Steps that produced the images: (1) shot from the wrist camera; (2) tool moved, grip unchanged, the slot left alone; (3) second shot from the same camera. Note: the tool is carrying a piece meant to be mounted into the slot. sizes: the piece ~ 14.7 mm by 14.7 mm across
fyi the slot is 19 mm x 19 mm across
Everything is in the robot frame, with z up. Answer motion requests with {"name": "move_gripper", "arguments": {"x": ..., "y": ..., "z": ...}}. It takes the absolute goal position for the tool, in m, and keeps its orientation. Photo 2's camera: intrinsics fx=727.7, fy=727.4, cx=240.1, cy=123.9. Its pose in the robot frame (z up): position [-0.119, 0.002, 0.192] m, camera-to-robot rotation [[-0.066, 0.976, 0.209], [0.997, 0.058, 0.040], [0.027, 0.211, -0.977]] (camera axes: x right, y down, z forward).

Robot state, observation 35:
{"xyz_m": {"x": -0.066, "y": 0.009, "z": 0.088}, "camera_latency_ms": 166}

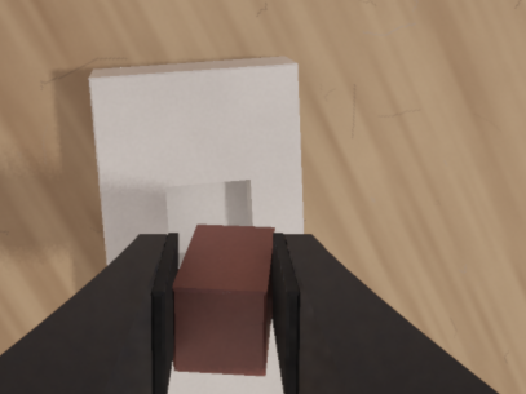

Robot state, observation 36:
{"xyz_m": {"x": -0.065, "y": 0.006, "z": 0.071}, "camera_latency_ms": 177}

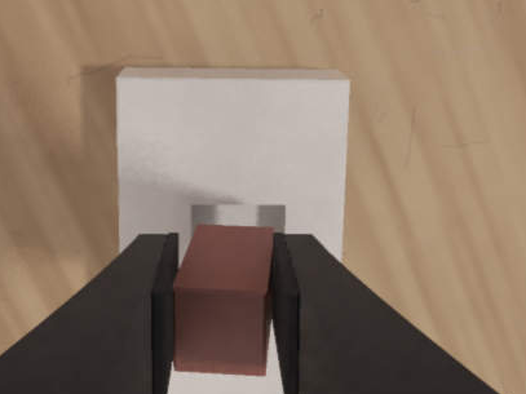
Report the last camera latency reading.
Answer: 177 ms
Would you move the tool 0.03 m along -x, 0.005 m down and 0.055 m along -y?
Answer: {"name": "move_gripper", "arguments": {"x": -0.095, "y": -0.049, "z": 0.066}}
